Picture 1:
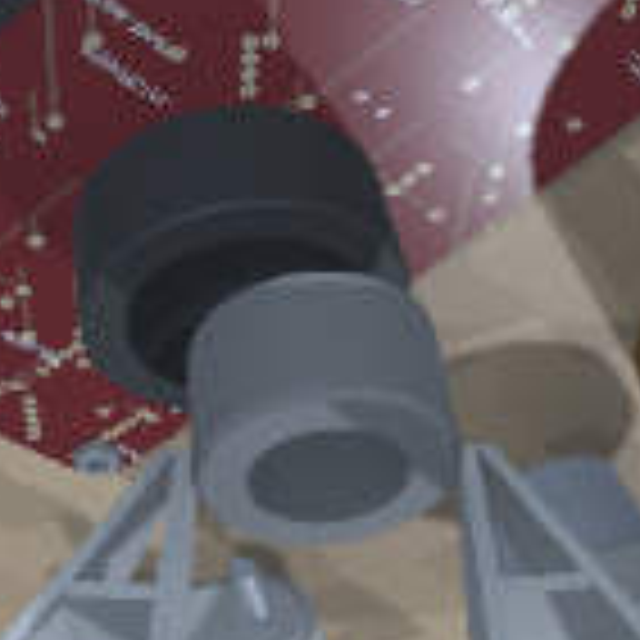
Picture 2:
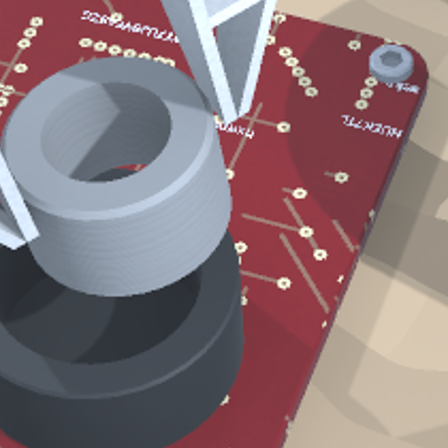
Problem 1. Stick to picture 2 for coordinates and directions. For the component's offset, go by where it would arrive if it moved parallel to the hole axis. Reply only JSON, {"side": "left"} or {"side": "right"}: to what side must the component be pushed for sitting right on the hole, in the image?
{"side": "left"}

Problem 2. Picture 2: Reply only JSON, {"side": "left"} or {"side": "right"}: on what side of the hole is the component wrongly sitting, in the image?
{"side": "right"}

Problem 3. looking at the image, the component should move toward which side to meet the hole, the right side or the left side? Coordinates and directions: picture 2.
the left side

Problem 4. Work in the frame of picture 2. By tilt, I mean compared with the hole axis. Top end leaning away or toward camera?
away

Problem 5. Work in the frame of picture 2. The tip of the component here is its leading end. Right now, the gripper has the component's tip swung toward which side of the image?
Right

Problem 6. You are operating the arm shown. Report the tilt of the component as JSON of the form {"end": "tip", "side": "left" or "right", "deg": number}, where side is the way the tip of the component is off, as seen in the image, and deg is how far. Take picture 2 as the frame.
{"end": "tip", "side": "right", "deg": 6}

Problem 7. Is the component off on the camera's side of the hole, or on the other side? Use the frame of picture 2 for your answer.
the other side

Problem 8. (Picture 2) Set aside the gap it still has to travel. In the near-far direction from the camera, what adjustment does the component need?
Move it nearer the camera.
